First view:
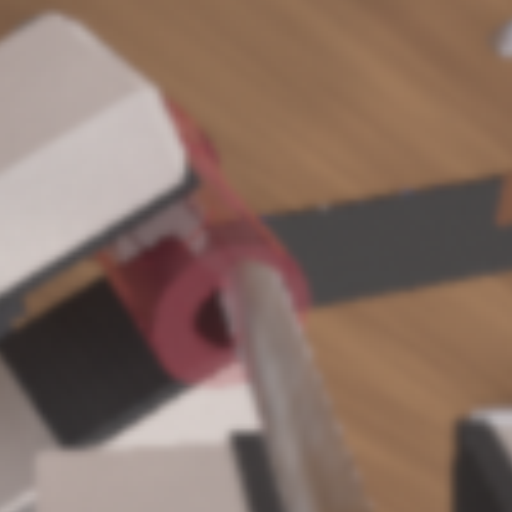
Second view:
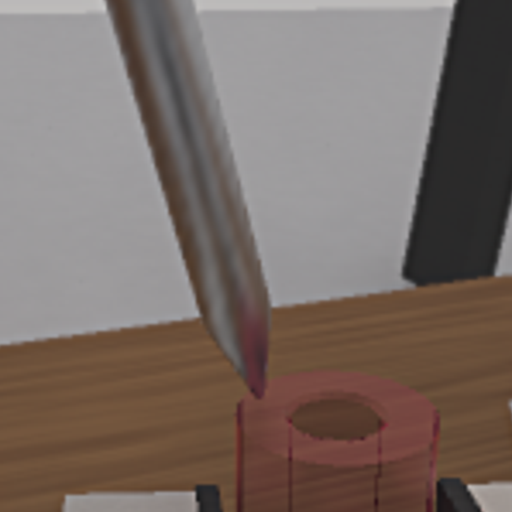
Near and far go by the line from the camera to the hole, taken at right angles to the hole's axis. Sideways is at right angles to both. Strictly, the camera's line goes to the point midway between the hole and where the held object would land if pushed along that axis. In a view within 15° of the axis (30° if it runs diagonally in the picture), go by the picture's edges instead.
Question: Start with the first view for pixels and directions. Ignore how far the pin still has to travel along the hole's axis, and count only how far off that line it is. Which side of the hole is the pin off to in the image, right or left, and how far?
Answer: Right, 3.7 mm

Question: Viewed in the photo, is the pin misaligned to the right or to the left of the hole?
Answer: Right

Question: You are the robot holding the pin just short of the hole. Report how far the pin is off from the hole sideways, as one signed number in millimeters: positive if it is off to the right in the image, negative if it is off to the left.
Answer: +3.7 mm

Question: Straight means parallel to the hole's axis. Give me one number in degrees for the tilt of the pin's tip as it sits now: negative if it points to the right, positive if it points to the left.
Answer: -7°

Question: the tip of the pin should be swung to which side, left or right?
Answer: left

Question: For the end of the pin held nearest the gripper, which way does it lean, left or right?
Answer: left

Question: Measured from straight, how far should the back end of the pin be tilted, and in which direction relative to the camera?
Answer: 16°, away from the camera

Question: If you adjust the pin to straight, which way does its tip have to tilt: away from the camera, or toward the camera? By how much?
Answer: Toward the camera, 16 degrees

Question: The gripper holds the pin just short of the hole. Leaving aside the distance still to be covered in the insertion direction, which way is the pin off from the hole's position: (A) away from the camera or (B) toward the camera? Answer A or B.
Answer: B

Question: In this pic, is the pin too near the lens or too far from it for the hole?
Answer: Too near

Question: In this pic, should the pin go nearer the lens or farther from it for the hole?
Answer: Farther
